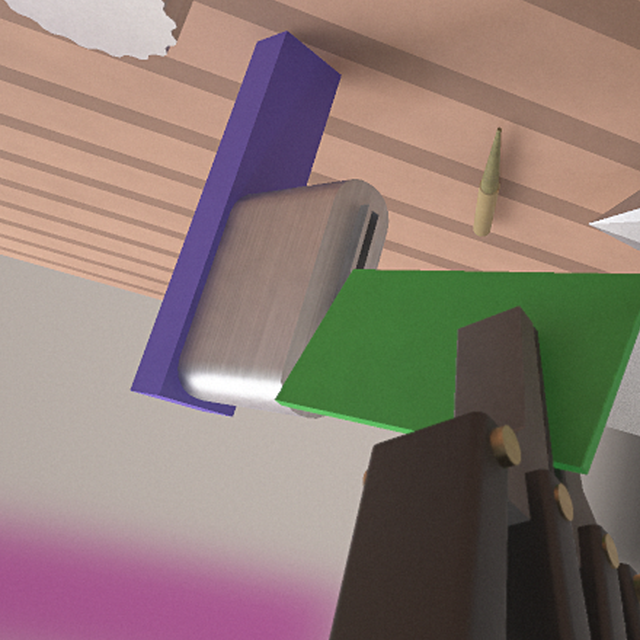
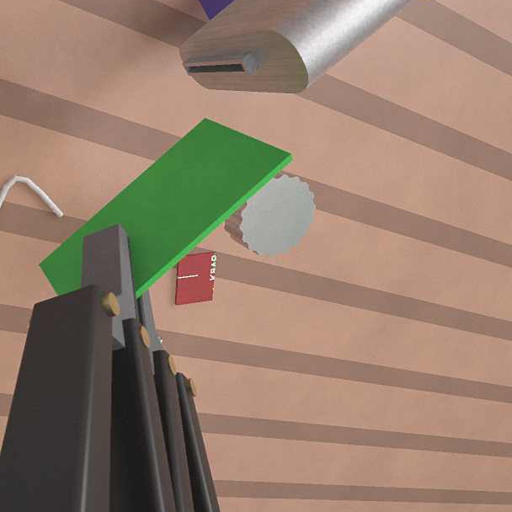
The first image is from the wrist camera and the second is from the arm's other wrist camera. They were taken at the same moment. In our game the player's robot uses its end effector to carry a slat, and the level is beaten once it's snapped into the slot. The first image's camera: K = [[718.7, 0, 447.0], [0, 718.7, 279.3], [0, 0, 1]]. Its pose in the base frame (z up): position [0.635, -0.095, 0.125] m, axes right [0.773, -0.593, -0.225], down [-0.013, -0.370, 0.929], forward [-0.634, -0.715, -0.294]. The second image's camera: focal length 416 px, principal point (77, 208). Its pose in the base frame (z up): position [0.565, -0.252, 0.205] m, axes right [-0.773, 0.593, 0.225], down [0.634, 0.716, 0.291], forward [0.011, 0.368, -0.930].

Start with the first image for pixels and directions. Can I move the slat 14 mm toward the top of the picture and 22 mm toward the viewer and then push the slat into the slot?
No. That move goes the wrong way. Turn the slat 16° anticlockwise, as seen from its tail end. Move the slat 14 mm toward the top of the picture and 22 mm away from the viewer. Then guide it straight in.
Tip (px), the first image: (318, 334)
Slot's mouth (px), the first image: (358, 274)
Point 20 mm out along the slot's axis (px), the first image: (418, 273)
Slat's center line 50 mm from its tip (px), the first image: (505, 355)
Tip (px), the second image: (244, 136)
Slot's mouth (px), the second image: (211, 68)
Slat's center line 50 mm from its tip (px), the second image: (117, 249)
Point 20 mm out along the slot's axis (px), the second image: (163, 108)
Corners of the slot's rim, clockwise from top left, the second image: (185, 66), (240, 63), (245, 71), (188, 72)
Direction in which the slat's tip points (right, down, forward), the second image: [0.75, -0.66, 0.02]
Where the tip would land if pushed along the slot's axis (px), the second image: (273, 112)
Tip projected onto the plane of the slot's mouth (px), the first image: (286, 332)
